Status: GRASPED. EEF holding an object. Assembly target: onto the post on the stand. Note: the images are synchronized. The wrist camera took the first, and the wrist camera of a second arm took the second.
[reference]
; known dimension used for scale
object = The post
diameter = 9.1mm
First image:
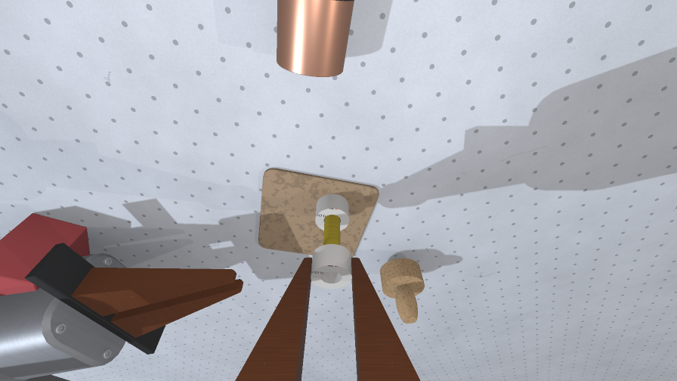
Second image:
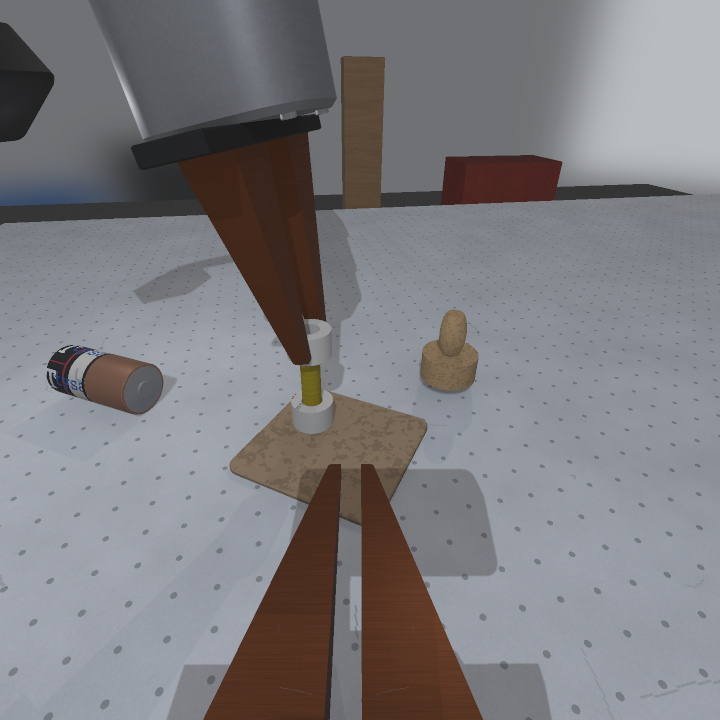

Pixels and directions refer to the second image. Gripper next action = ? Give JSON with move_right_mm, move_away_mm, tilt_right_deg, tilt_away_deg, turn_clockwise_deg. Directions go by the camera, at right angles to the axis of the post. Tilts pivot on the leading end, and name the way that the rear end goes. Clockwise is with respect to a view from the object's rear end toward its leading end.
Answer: {"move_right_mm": -0.2, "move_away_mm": 0.0, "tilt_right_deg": 0, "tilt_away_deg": 0, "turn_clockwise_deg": 0}
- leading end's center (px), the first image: (331, 256)
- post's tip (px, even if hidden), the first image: (331, 249)
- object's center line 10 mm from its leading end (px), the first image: (331, 272)
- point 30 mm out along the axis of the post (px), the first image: (330, 304)
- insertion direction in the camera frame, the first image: [0.00, -0.64, 0.77]
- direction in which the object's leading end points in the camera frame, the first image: [0.00, -0.64, 0.77]
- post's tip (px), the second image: (309, 362)
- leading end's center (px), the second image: (309, 354)
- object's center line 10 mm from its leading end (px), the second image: (308, 334)
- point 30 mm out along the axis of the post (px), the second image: (305, 300)
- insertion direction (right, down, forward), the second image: [-0.01, 0.85, 0.52]
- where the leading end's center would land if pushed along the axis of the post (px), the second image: (310, 362)
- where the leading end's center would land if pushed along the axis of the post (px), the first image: (331, 249)
